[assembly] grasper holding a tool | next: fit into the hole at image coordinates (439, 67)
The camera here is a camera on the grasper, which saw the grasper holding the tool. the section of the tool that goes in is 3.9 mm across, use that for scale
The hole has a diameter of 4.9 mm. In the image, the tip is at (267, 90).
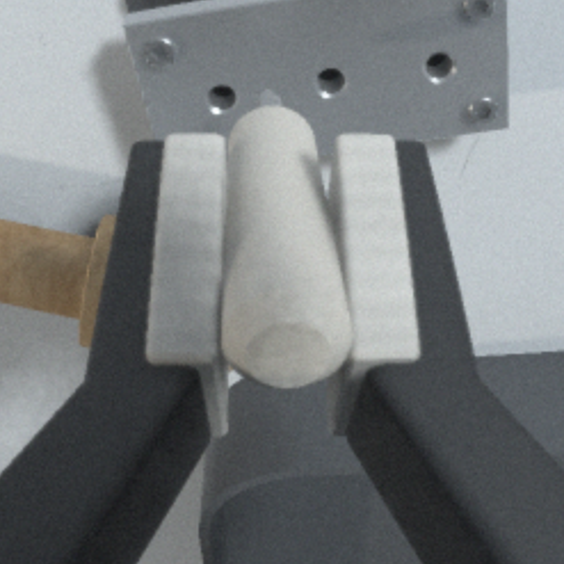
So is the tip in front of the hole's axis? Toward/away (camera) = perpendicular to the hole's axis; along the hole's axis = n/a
yes
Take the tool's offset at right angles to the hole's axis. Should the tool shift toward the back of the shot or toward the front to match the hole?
Toward the back
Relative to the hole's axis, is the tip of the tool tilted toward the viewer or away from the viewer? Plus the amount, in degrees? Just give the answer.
6.0° away
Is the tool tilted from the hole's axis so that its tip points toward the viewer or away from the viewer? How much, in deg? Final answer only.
6.0° away
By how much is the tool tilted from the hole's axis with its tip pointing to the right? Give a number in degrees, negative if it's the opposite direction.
-3.0
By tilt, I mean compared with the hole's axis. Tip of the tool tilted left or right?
Left
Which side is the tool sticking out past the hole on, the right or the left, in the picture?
left
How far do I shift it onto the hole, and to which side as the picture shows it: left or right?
28 mm to the right
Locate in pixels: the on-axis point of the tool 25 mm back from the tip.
(272, 161)
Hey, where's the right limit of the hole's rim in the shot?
(453, 64)
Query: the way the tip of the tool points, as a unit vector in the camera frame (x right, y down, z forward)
[-0.02, -0.46, 0.89]
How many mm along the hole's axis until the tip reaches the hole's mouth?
12 mm
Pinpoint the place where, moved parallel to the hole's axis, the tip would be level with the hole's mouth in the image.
(266, 58)
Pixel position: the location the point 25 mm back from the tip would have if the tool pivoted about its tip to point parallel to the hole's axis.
(268, 181)
